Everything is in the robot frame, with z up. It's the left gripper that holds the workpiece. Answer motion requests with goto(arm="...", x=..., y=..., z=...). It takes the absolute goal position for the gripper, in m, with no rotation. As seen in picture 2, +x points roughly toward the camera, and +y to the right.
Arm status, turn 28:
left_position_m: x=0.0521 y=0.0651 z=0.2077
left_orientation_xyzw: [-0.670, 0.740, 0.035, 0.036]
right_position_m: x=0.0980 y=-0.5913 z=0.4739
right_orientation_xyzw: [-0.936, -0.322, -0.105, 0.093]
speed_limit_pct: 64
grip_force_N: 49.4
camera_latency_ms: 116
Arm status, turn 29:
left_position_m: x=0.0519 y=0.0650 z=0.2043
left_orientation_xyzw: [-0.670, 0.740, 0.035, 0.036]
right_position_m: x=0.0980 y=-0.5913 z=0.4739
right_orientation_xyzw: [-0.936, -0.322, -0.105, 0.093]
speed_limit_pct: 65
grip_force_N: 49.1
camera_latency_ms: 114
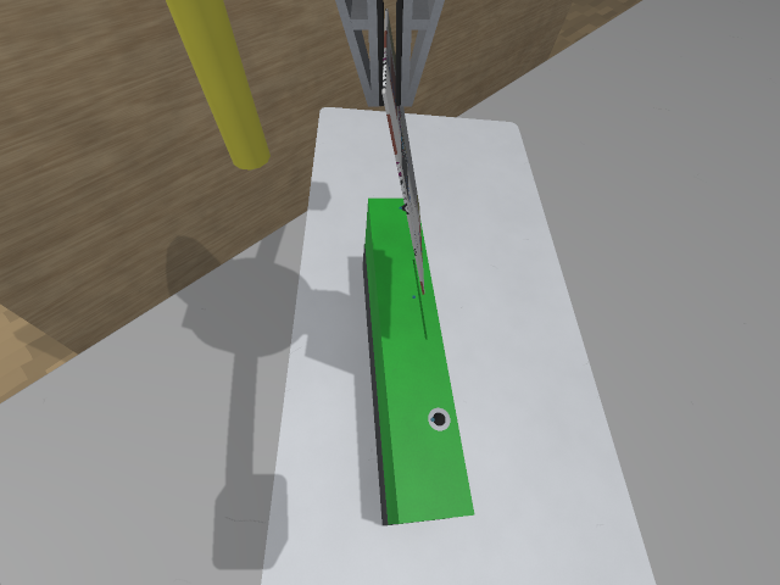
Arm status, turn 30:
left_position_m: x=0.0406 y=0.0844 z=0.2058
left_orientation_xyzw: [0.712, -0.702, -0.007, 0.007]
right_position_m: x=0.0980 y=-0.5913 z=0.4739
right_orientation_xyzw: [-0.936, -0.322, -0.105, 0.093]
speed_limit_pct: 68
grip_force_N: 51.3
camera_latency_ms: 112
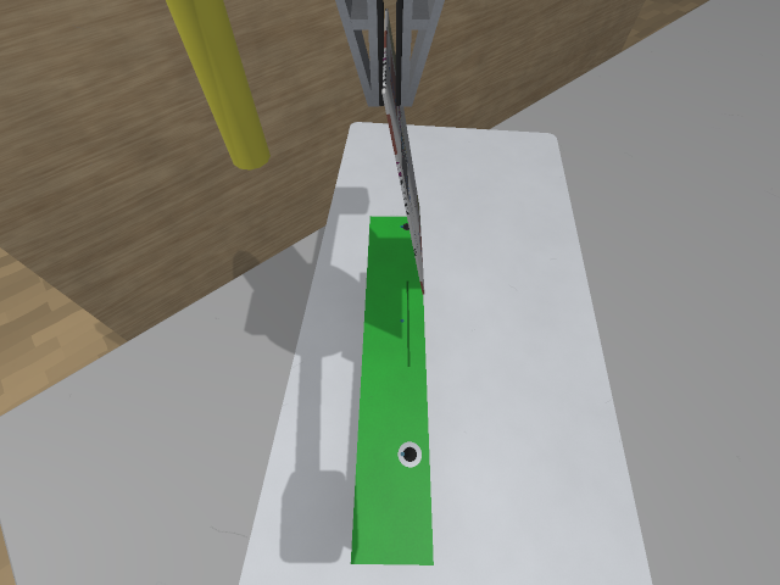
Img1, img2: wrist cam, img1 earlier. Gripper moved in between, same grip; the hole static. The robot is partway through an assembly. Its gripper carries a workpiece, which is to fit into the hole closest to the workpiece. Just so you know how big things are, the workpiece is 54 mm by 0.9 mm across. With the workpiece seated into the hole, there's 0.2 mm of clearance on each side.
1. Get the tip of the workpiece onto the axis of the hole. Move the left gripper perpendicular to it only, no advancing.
goto(arm="left", x=0.0511, y=0.0805, z=0.2058)
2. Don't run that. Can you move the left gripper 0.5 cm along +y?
goto(arm="left", x=0.0406, y=0.0894, z=0.2058)
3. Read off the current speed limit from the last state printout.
68%
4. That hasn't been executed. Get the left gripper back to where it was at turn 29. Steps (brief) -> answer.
Now at x=0.0406 y=0.0844 z=0.2058
Move by x=0.0113 y=-0.0194 z=-0.0015
x: 0.0406 + 0.0113 = 0.0519
y: 0.0844 - 0.0194 = 0.0650
z: 0.2058 - 0.0015 = 0.2043
Answer: goto(arm="left", x=0.0519, y=0.0650, z=0.2043)
